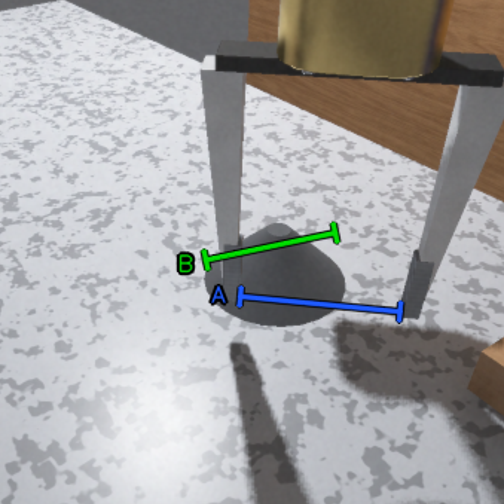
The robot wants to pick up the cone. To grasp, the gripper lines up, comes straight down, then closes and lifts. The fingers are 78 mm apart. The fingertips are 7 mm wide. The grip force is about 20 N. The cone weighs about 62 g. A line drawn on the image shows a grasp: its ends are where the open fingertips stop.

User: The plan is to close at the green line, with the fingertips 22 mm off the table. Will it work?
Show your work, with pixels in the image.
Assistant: Open fingertips: [205, 260] and [335, 232]
Way in: clear.
The fingers overlap it by 12 mm from their tips.
They meet a corner or a slope.
That's too steep for friction to hold.
Answer: No
